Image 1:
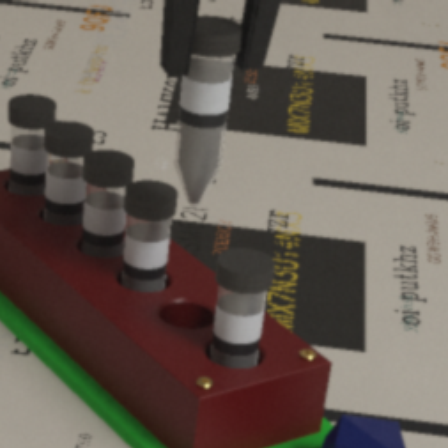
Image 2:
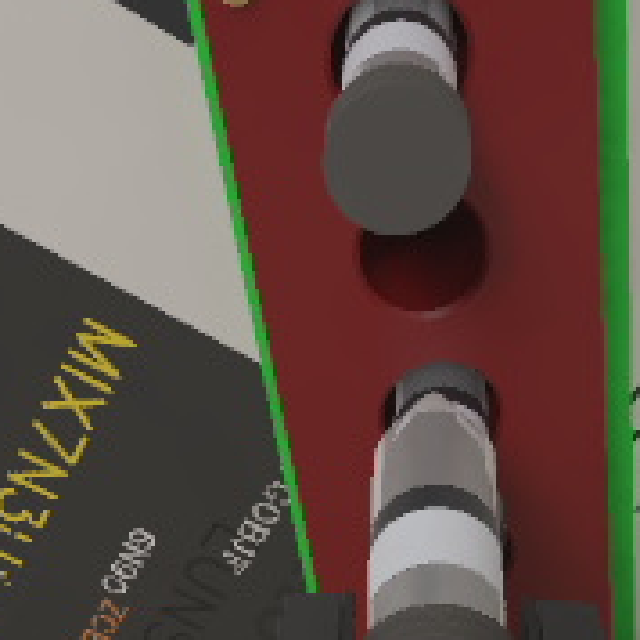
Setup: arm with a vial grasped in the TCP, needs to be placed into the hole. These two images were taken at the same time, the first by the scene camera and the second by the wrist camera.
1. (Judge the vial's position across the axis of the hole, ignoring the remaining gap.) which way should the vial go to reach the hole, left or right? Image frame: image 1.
right
